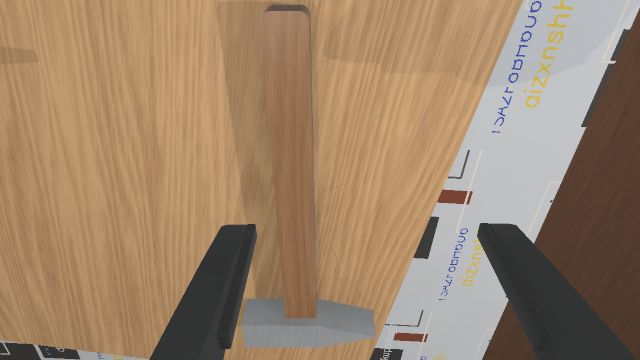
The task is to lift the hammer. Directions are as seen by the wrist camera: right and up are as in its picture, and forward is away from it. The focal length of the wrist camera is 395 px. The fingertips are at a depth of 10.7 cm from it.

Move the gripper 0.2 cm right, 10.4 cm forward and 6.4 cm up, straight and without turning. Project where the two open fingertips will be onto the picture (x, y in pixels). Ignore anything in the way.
(291, 85) and (403, 84)

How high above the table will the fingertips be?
2.6 cm

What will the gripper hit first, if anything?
Nothing

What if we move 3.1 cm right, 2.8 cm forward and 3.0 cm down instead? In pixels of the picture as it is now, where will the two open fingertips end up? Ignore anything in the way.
(359, 307) and (534, 307)

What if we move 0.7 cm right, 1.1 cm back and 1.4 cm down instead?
(279, 293) and (525, 293)

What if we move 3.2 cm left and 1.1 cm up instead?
(141, 188) and (360, 187)

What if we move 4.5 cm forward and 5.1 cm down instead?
(275, 346) and (431, 347)

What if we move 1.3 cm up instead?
(256, 182) and (477, 180)

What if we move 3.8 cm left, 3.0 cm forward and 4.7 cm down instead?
(163, 354) and (334, 354)

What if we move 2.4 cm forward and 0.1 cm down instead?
(268, 222) and (448, 221)
